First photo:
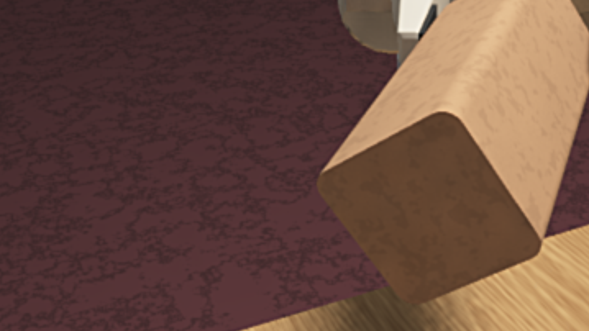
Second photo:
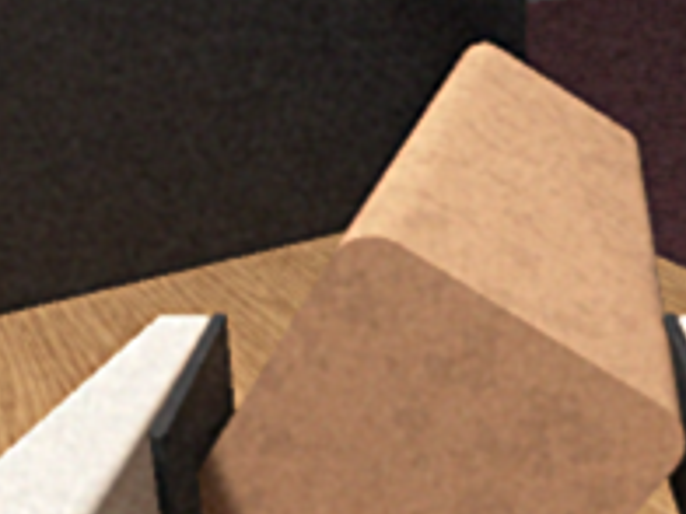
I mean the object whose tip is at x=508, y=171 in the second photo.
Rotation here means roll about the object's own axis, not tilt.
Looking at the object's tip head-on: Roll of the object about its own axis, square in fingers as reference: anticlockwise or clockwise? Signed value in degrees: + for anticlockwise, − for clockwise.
32
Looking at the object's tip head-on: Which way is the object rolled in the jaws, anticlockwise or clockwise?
anticlockwise
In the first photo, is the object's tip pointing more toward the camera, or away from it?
toward
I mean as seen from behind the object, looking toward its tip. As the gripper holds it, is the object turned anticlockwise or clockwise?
clockwise
